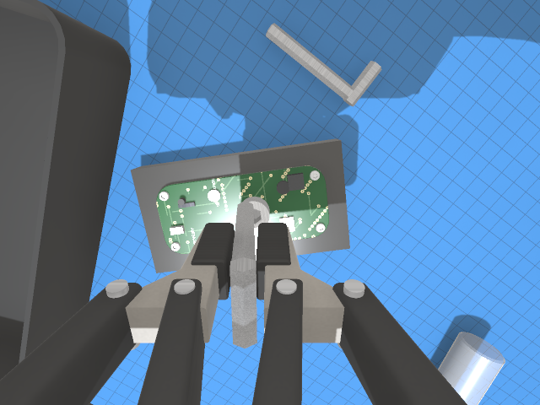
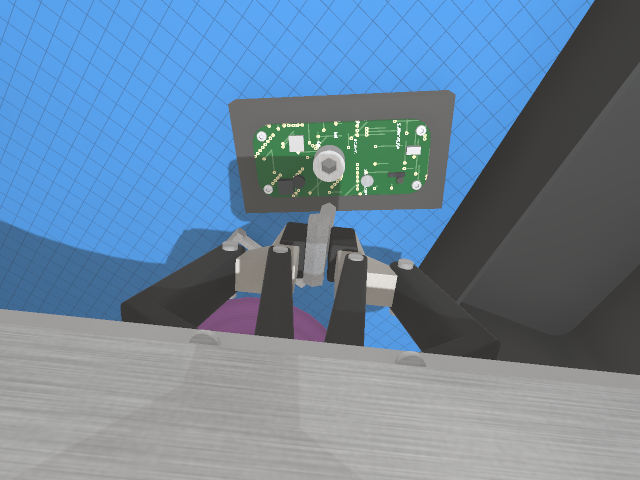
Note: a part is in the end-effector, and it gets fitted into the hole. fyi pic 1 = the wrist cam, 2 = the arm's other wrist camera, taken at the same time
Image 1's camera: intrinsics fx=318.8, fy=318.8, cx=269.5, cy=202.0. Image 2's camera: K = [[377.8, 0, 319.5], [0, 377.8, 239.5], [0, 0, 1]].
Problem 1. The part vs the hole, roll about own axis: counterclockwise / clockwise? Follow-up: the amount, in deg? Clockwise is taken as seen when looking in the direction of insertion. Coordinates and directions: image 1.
8° clockwise
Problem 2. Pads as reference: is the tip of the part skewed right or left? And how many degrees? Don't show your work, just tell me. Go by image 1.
4° left
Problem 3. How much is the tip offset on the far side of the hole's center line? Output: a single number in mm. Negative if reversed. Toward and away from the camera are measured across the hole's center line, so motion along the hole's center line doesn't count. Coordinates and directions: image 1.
-11.1
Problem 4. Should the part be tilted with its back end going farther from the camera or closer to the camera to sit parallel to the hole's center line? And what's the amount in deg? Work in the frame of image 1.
2° closer
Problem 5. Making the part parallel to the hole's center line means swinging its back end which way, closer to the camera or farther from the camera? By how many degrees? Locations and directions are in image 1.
2° closer
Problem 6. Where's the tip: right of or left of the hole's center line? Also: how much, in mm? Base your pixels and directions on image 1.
4.5 mm left
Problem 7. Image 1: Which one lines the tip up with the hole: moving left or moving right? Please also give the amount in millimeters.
4.5 mm right
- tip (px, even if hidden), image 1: (245, 208)
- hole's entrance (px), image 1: (253, 216)
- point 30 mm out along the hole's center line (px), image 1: (249, 237)
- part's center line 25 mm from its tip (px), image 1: (244, 231)
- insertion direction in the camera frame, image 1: [0.00, -0.25, 0.97]
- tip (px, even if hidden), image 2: (328, 209)
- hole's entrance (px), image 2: (328, 166)
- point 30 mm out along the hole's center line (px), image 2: (327, 188)
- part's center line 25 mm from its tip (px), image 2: (323, 232)
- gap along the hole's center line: 26.3 mm
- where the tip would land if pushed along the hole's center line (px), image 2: (330, 188)
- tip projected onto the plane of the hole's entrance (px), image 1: (249, 194)
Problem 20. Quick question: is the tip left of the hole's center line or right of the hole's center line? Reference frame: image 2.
right
